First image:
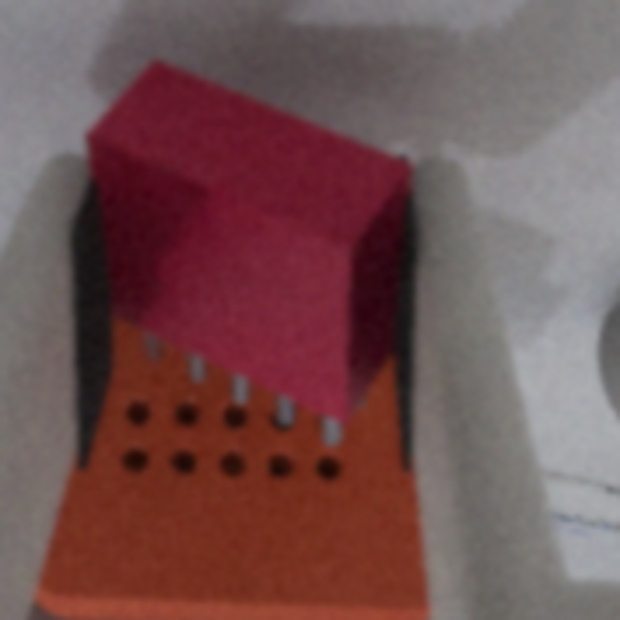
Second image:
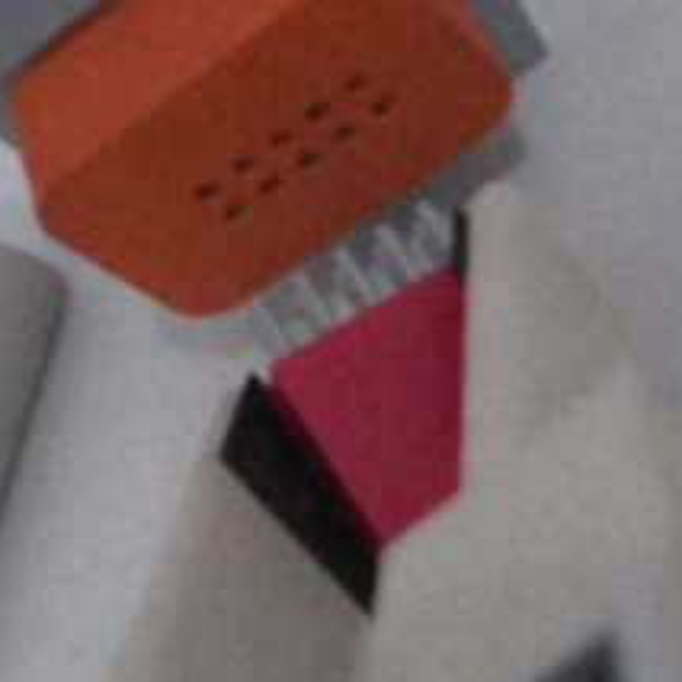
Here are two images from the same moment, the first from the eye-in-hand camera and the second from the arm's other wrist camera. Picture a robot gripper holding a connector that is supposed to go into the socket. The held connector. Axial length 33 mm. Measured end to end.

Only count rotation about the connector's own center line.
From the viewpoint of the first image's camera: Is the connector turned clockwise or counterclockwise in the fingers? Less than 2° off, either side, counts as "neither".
Clockwise
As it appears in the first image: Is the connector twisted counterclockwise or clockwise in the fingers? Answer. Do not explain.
Clockwise
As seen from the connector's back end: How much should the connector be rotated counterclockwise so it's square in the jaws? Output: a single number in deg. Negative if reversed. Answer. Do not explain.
+29
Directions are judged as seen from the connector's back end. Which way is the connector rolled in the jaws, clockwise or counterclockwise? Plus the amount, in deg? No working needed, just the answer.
29° clockwise
